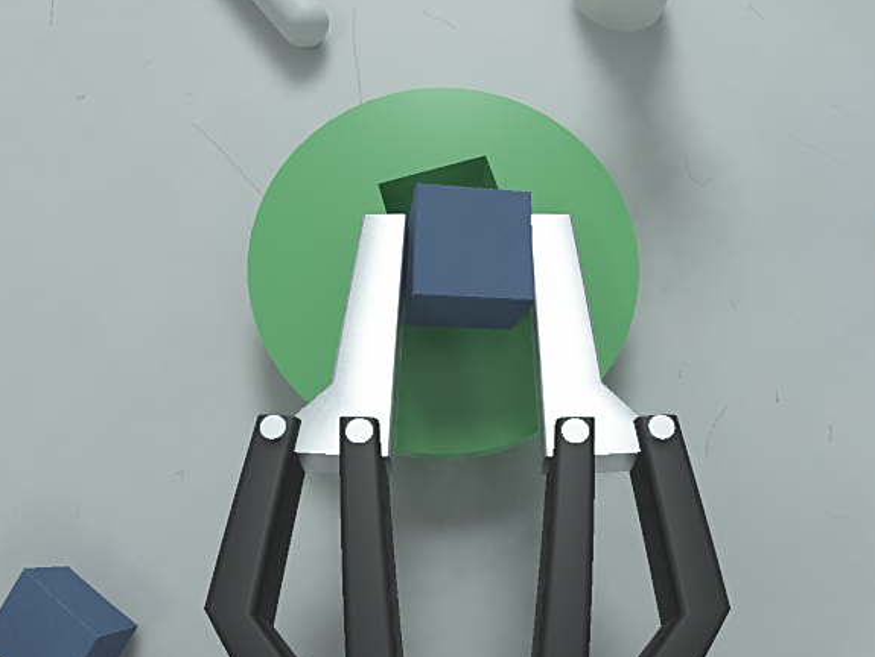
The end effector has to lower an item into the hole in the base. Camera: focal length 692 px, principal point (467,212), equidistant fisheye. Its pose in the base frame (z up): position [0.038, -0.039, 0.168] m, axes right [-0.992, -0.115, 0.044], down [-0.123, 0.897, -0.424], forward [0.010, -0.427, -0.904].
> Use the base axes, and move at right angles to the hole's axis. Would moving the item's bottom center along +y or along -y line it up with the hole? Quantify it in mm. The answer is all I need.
15 mm -y
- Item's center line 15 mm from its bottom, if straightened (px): (460,252)
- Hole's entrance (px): (449,218)
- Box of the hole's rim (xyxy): [377, 155, 523, 287]
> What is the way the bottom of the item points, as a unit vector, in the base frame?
[0.12, 0.00, -0.99]
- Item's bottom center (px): (457,277)
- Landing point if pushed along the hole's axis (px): (457,279)
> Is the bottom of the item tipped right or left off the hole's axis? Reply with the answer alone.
Left
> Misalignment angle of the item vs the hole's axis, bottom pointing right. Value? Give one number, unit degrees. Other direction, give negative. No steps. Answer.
-7
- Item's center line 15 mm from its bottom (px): (468,253)
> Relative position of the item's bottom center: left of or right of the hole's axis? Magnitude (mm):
3 mm right
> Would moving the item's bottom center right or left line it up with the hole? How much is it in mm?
3 mm left
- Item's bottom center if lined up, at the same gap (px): (449,215)
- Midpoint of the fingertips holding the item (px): (467,228)
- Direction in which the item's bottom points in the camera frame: [-0.16, 0.41, 0.90]
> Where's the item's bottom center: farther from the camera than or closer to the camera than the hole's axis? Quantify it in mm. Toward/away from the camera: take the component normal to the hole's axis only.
15 mm closer
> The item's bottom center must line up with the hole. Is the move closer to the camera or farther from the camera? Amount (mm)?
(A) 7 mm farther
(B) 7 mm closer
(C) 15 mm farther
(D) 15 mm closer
C
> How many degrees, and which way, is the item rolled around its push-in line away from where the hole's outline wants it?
18° clockwise.
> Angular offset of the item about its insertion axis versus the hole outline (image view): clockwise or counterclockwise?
clockwise
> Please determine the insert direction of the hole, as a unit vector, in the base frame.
[0.00, 0.00, -1.00]
